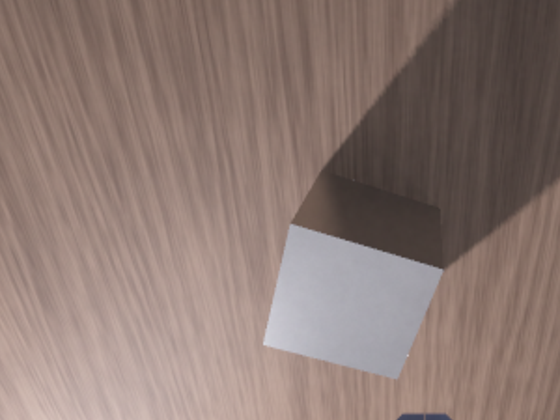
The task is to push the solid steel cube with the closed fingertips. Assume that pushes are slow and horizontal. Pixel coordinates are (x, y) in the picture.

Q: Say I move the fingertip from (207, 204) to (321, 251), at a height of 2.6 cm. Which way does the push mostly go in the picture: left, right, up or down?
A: right

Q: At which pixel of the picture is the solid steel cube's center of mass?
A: (358, 271)

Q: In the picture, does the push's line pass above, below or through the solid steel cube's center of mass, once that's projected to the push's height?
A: Through it

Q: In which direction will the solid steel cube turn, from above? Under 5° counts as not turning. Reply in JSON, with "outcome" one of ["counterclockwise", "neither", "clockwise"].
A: {"outcome": "neither"}
